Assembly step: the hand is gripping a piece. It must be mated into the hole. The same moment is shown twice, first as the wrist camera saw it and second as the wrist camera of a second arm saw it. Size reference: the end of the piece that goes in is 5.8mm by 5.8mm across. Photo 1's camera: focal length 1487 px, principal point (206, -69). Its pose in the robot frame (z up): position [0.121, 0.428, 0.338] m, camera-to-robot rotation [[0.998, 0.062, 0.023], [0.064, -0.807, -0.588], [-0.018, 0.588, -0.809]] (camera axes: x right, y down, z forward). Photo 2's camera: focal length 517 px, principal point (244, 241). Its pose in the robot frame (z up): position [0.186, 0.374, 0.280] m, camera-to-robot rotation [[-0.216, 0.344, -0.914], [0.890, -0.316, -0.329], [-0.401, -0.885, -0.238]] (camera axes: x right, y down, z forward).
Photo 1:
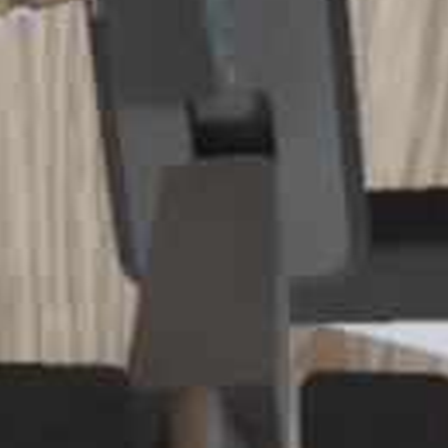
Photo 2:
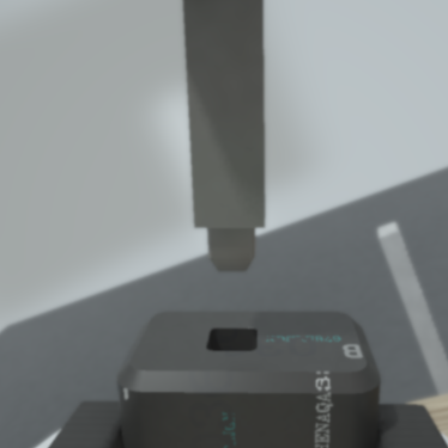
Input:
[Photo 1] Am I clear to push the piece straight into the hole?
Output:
Yes. It's lined up and straight, so slide it straight in.
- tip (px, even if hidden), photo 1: (229, 183)
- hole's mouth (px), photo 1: (232, 134)
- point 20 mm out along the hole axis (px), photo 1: (222, 245)
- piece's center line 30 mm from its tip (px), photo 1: (211, 410)
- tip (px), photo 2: (233, 266)
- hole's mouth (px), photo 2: (232, 338)
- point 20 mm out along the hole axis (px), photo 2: (228, 195)
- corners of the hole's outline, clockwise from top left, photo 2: (211, 327), (257, 327), (256, 350), (205, 350)
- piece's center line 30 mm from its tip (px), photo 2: (226, 17)
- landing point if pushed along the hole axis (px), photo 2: (235, 339)
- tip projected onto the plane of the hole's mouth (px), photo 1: (234, 130)
